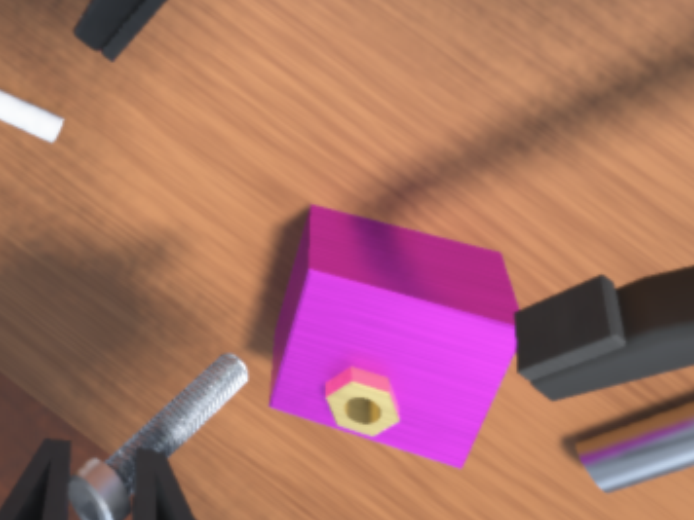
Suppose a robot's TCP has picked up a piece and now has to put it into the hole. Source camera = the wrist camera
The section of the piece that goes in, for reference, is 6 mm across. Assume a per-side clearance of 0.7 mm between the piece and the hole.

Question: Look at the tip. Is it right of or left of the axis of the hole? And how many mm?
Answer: left, 23.7 mm
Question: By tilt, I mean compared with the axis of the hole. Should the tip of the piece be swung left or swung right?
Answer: It should be swung left.
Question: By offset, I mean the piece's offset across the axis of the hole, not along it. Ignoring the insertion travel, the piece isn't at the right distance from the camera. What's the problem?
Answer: It's too close to the camera.
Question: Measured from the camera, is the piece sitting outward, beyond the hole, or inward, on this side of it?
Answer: Inward
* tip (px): (234, 367)
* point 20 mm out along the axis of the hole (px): (366, 492)
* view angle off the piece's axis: 53°
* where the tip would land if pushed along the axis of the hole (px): (248, 265)
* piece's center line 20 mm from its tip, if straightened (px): (221, 462)
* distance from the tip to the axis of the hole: 41.5 mm
